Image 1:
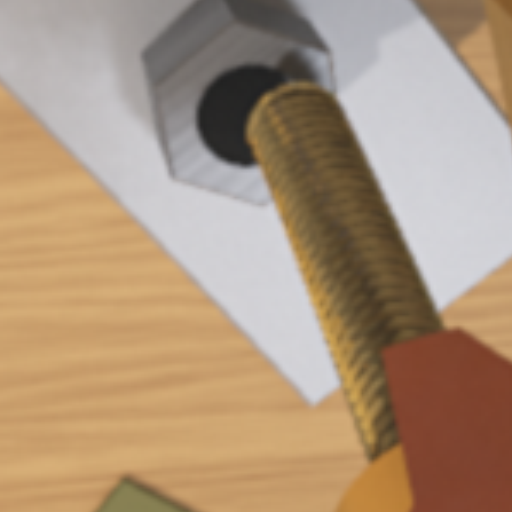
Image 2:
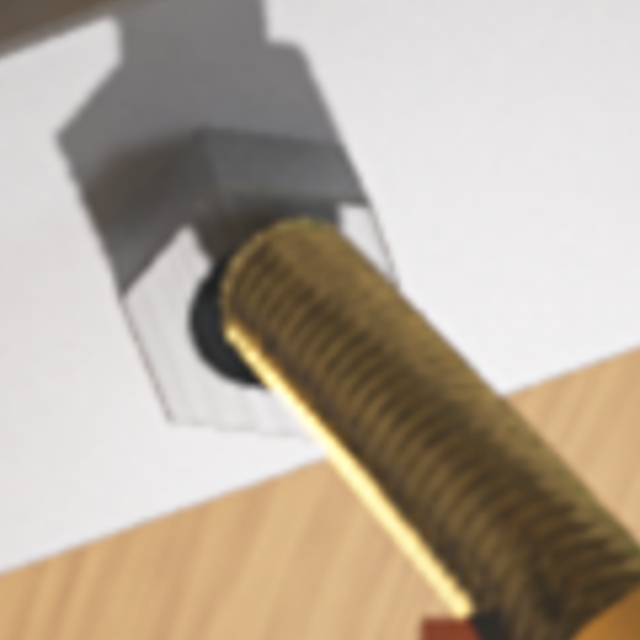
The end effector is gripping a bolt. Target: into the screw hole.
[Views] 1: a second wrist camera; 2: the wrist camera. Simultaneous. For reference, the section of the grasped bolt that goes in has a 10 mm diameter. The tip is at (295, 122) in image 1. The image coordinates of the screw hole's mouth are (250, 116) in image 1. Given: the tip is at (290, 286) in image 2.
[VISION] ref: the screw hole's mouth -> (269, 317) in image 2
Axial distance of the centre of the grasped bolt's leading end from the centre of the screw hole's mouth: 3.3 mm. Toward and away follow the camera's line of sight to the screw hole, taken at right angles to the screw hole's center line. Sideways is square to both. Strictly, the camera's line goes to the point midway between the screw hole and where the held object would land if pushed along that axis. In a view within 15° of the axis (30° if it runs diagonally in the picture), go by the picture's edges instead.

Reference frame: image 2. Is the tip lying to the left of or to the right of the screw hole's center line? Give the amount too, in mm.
right, 1.9 mm
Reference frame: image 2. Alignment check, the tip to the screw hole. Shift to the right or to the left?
left
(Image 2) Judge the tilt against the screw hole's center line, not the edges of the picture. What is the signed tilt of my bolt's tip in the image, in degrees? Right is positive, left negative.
-13°
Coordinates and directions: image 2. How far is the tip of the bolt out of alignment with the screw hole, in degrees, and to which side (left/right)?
13 degrees, left
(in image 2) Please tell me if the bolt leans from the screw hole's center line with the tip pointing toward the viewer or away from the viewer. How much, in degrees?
toward, 6°
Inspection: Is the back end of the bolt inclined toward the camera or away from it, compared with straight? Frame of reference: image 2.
The back end is inclined 6° away from the camera.
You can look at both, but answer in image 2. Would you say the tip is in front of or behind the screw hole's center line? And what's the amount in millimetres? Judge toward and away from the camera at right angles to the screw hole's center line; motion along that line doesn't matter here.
in front, 3.3 mm
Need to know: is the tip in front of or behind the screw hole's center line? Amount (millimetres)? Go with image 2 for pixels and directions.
in front, 3.3 mm
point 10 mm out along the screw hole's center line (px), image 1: (270, 155)
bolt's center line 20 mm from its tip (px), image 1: (353, 256)
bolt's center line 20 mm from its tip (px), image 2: (426, 439)
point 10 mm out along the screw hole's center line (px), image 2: (292, 389)
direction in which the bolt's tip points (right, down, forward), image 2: [-0.25, -0.55, 0.80]
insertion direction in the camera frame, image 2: [0.00, -0.56, 0.83]
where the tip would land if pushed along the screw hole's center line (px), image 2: (283, 264)
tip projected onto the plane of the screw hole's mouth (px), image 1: (288, 110)
